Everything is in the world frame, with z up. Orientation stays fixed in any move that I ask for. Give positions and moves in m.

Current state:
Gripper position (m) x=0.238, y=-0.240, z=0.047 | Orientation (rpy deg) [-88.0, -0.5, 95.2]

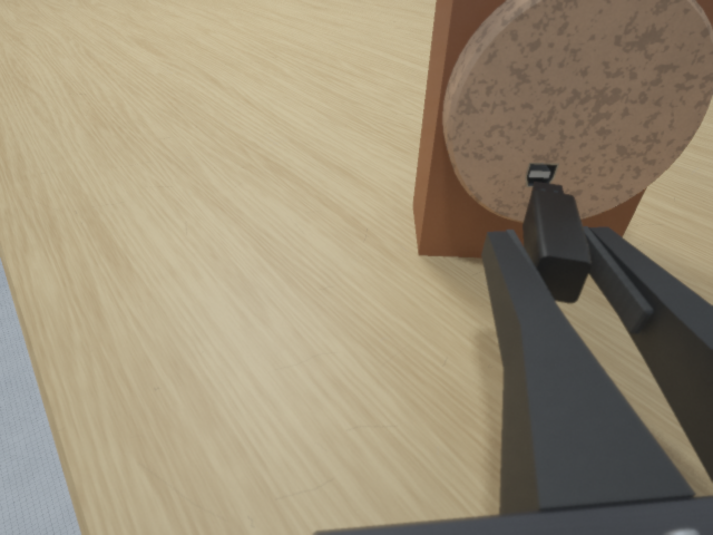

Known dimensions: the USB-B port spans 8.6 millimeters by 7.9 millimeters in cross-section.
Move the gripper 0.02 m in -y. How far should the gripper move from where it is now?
x=0.000, y=-0.020, z=0.000
